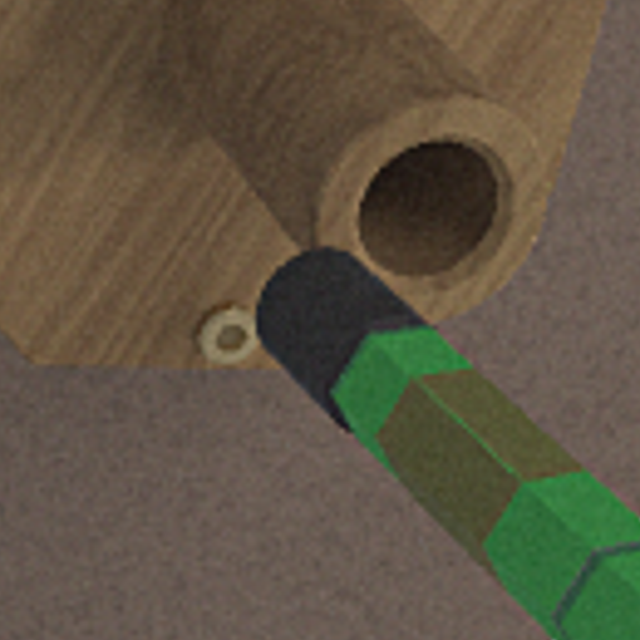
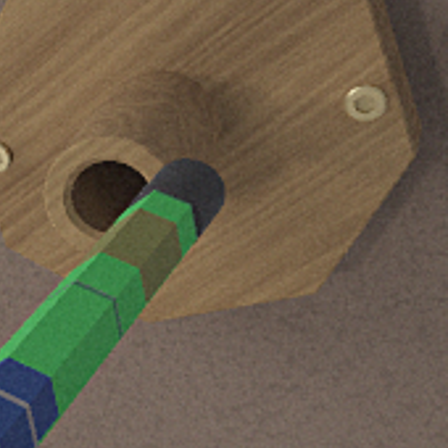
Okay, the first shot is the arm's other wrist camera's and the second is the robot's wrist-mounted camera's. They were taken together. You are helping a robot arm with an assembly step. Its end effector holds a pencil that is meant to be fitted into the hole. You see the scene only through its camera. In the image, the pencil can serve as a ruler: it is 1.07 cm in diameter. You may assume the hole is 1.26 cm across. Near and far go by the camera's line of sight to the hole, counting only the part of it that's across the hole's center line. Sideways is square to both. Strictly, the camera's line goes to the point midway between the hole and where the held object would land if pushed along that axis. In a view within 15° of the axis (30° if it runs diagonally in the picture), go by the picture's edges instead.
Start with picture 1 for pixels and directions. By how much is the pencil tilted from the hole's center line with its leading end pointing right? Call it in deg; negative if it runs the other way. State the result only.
-6
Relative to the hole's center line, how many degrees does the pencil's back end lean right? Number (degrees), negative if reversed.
6
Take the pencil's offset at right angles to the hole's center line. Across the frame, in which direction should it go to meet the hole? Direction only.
right
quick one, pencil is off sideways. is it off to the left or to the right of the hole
to the left
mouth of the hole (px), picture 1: (433,215)
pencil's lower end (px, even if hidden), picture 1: (309,302)
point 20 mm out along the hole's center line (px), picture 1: (534,333)
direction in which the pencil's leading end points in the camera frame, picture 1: [-0.53, -0.50, 0.68]
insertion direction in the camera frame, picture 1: [-0.45, -0.56, 0.70]
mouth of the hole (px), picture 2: (109,199)
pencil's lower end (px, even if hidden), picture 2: (190,189)
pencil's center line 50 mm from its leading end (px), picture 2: (79,322)
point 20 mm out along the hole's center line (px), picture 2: (79,246)
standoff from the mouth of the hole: 0.6 mm
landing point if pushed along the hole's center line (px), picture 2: (191,187)
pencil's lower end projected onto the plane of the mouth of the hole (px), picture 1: (306,298)
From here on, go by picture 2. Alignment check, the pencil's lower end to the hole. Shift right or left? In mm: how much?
left, 9.7 mm
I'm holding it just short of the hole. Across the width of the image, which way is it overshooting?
To the right.
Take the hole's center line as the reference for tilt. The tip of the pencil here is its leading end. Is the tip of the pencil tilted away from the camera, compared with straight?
No
